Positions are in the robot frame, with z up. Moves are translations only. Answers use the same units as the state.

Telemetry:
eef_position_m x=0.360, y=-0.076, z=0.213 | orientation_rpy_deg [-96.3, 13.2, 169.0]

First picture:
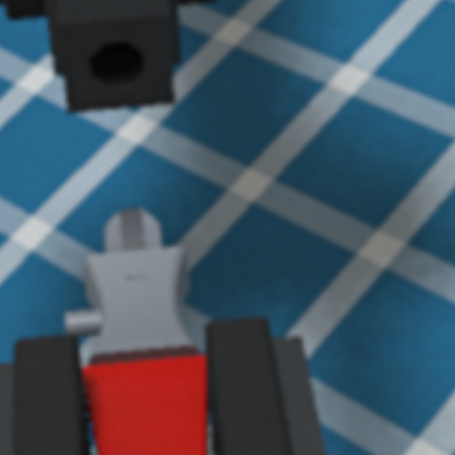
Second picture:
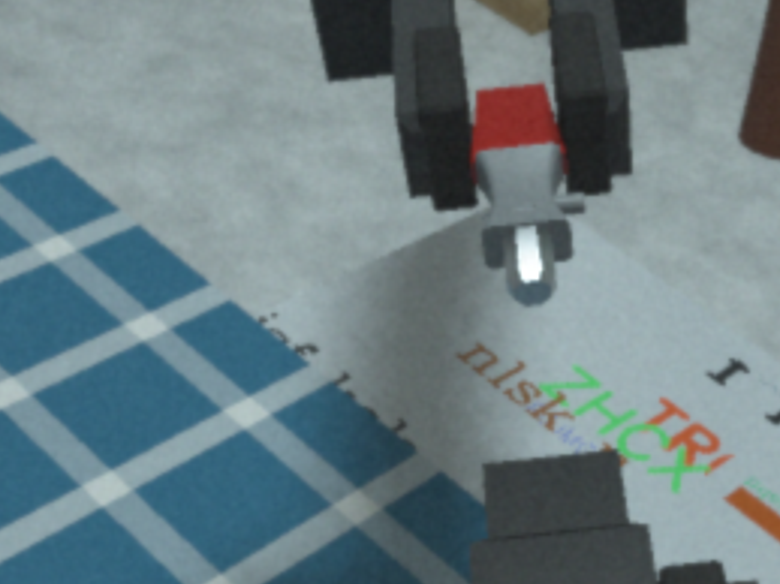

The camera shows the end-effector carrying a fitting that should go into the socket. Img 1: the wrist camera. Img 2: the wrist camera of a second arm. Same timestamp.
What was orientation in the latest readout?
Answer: [-96.3, 13.2, 169.0]
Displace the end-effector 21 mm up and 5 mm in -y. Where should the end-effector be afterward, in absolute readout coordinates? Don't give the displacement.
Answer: x=0.360, y=-0.081, z=0.234
